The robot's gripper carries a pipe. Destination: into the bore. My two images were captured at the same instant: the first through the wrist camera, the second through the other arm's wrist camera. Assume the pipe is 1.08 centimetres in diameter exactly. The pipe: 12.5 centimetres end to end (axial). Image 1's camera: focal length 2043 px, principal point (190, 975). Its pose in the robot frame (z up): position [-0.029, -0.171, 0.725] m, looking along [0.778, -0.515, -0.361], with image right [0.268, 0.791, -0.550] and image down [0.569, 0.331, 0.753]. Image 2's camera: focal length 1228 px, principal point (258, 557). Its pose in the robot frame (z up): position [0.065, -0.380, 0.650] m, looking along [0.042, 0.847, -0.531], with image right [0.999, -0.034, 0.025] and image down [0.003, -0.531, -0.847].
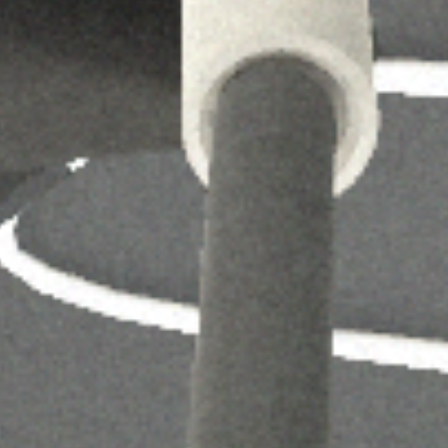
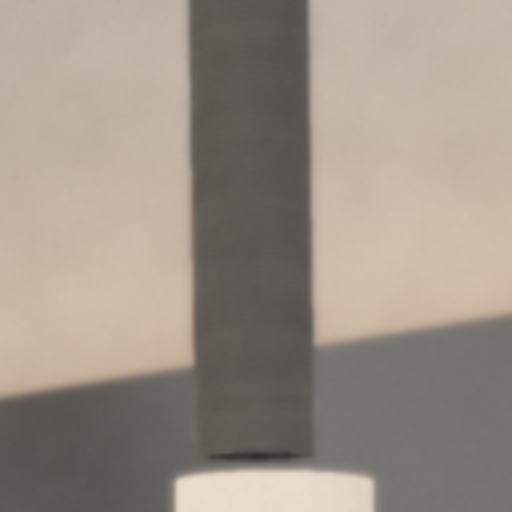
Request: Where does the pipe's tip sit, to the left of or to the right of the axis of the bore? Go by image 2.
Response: Left
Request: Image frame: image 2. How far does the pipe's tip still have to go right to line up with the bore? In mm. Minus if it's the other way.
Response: +1.7
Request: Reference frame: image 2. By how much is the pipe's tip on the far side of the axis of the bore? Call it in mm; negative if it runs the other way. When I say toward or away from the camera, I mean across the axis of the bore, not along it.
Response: -0.2
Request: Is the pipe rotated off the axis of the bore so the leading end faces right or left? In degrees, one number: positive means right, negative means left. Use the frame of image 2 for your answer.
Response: +1
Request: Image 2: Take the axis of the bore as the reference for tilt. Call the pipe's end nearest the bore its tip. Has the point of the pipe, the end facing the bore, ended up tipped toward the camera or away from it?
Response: Away from it
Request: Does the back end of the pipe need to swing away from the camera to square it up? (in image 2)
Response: Yes
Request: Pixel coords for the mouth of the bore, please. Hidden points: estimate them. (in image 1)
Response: (279, 126)
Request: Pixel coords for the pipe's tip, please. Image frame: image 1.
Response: (274, 124)
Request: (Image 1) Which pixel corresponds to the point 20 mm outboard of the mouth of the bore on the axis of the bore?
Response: (285, 260)
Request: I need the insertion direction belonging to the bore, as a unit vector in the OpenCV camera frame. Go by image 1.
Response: [0.00, -0.81, 0.59]
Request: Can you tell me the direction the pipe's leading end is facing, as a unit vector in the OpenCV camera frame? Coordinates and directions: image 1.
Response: [0.05, -0.80, 0.59]
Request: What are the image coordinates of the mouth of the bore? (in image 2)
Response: (274, 482)
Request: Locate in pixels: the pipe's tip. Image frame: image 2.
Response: (255, 456)
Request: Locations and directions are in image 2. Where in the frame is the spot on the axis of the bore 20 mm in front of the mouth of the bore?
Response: (274, 261)
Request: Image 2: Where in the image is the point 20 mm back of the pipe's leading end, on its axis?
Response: (251, 232)
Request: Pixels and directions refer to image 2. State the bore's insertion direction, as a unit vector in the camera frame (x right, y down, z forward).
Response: [0.00, 1.00, -0.05]
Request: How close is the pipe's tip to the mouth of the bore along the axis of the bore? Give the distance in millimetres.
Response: 2.3 mm
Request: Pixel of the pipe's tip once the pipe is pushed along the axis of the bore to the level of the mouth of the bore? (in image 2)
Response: (255, 481)
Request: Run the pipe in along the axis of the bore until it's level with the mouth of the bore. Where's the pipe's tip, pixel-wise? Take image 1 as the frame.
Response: (273, 109)
